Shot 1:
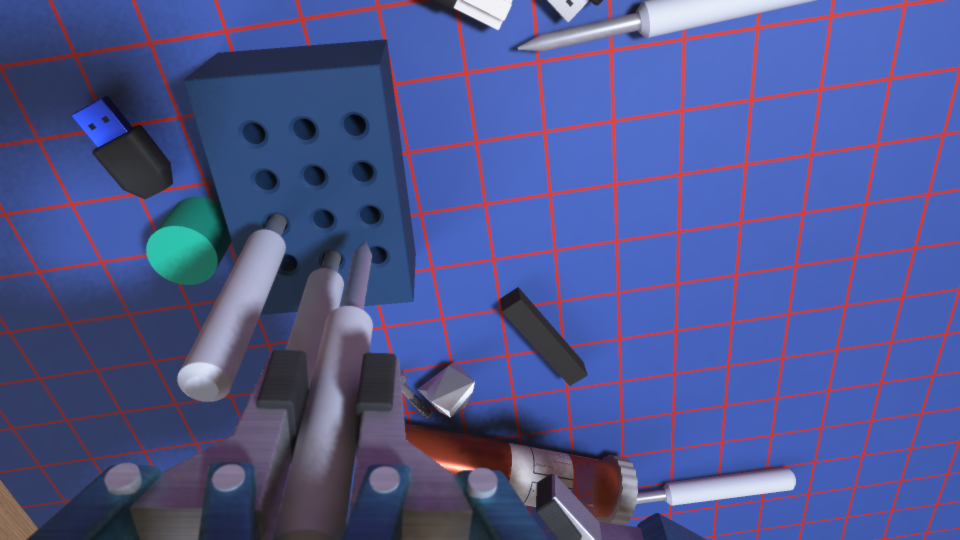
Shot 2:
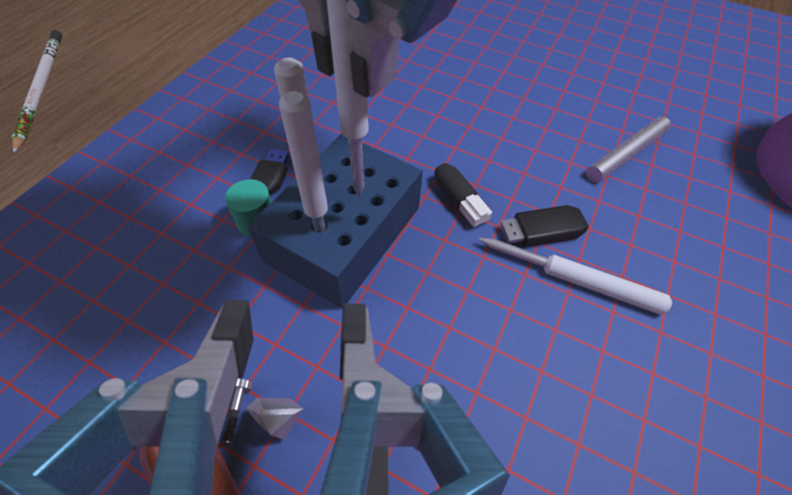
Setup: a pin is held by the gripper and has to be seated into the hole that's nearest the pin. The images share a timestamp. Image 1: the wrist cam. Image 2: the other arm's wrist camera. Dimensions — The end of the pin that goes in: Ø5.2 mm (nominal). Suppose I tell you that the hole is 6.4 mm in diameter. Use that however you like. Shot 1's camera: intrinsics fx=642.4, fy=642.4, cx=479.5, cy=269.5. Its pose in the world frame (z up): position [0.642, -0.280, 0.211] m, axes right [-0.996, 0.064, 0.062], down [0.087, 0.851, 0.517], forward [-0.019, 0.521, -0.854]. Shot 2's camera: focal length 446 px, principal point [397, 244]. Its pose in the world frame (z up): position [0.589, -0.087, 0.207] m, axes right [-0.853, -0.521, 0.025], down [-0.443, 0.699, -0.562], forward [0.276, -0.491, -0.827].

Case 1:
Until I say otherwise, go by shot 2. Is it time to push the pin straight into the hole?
Yes. It's lined up and straight, so guide it straight in.
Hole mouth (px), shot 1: [370, 216]
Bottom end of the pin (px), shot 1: [365, 242]
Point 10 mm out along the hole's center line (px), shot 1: [367, 231]
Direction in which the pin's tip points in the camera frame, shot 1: [-0.06, -0.52, 0.85]
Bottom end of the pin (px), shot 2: [359, 196]
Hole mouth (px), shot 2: [360, 218]
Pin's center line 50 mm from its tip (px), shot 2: [352, 108]
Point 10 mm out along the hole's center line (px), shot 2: [359, 205]
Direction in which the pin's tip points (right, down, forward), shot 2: [-0.02, 0.56, 0.83]
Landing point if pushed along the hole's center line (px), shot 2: [360, 218]
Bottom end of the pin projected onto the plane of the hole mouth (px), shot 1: [370, 216]
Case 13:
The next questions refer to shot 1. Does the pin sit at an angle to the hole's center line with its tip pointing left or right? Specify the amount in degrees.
0.0 deg
